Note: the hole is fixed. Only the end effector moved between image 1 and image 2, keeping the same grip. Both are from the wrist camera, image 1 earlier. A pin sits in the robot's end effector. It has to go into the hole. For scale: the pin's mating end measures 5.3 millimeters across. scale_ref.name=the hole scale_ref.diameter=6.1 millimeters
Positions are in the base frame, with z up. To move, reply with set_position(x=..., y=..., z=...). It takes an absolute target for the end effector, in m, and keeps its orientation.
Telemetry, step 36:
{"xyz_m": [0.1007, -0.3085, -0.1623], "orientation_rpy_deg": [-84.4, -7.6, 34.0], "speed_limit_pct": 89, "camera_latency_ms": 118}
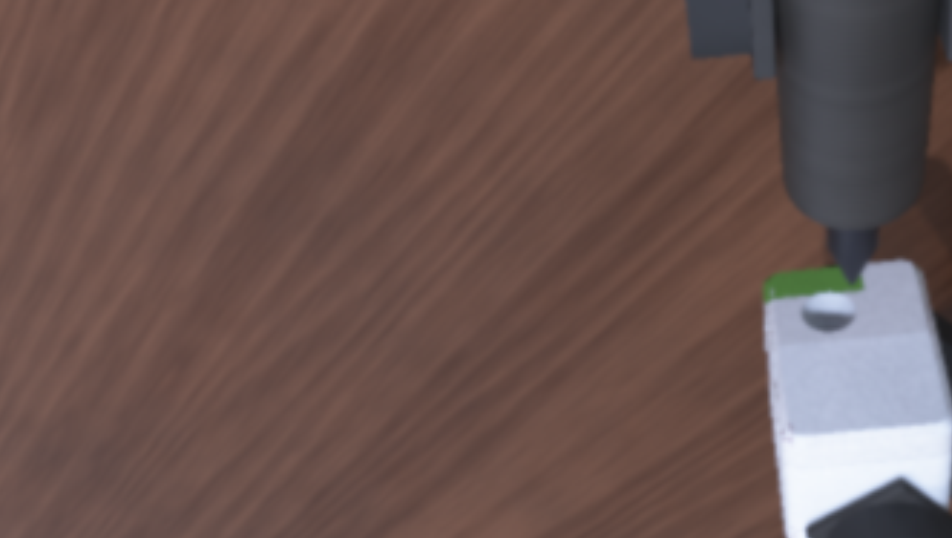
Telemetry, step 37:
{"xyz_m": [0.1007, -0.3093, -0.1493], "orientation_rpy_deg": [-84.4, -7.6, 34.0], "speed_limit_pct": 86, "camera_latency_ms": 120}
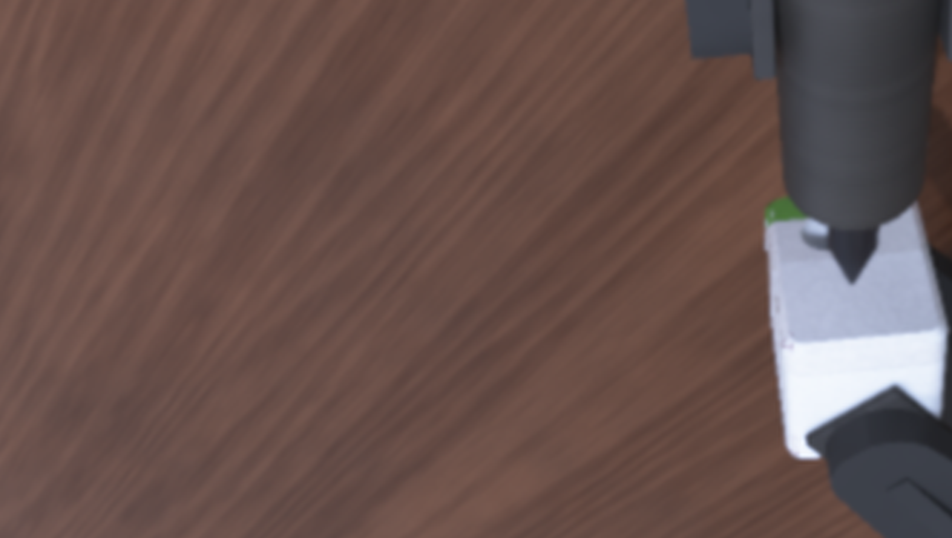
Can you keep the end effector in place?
set_position(x=0.1007, y=-0.3093, z=-0.1493)

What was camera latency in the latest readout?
120 ms

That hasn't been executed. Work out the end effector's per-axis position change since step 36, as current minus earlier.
[0.0000, -0.0008, 0.0130]
